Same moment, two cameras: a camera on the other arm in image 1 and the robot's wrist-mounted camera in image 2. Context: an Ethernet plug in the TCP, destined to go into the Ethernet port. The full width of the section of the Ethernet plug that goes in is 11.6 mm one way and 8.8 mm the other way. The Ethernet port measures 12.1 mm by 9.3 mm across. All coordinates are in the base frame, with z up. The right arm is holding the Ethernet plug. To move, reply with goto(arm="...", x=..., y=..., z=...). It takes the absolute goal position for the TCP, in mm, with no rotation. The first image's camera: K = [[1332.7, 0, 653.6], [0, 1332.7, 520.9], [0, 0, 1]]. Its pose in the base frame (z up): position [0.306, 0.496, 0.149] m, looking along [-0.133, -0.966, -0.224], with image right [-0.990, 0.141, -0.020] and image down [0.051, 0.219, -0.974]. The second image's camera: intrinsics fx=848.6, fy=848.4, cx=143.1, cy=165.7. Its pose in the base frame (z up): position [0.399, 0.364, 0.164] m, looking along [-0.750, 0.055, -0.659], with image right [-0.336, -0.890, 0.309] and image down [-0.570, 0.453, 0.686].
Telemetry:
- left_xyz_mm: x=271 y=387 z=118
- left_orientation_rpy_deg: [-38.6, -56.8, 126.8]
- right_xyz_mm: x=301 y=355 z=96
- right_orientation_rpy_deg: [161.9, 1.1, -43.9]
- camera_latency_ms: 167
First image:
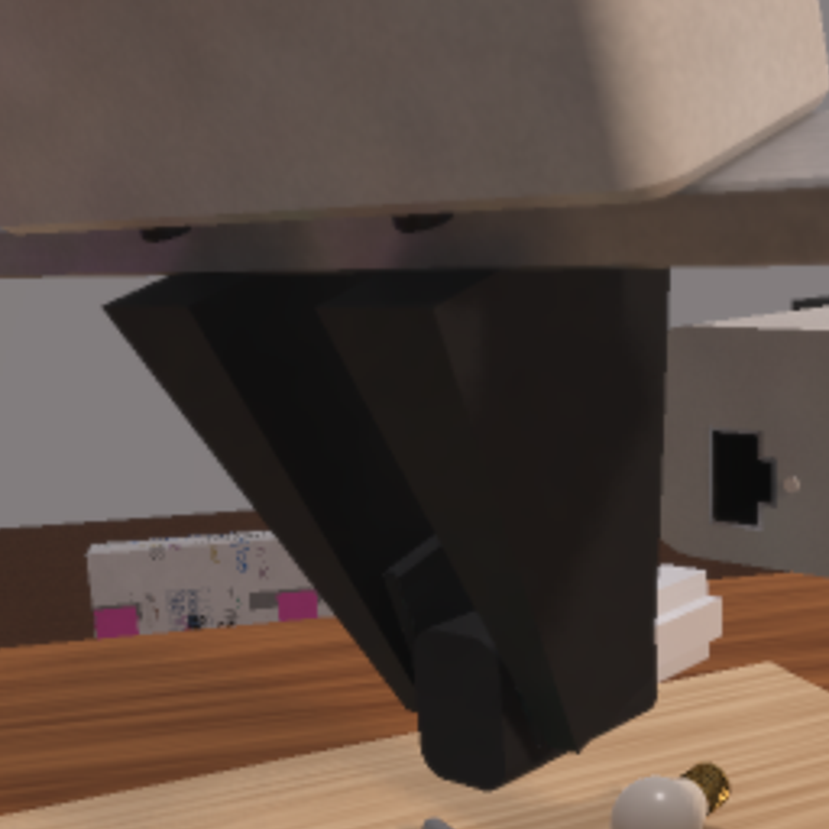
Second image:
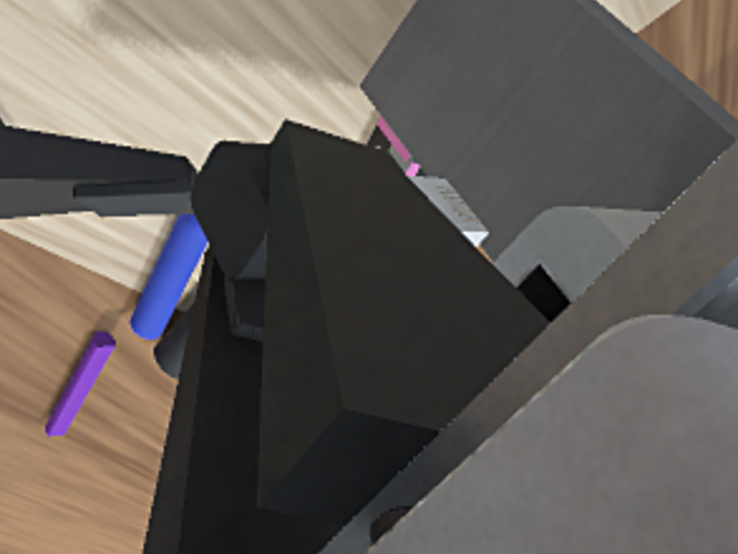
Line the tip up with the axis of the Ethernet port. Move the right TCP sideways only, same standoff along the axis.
goto(arm="right", x=300, y=356, z=112)
